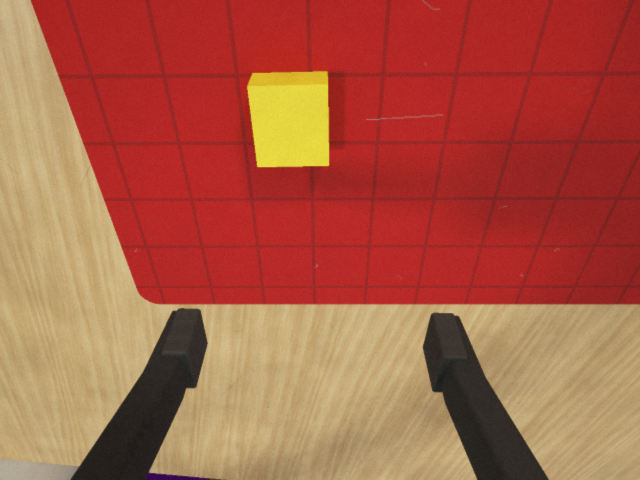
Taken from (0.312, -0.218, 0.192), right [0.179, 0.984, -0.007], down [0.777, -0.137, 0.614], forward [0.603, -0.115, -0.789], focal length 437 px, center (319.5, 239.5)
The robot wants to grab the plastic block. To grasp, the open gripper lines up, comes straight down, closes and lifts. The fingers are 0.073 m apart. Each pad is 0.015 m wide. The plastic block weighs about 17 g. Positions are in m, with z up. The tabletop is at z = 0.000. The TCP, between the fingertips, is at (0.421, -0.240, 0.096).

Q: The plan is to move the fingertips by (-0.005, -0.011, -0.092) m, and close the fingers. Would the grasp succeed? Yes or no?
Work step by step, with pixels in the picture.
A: Open fingertips: (219, 178) and (367, 181)
Their height above the table: 0.004 m
Way in: clear.
Between the pads: nothing. They close 0.006 m to the side of it.
Answer: No
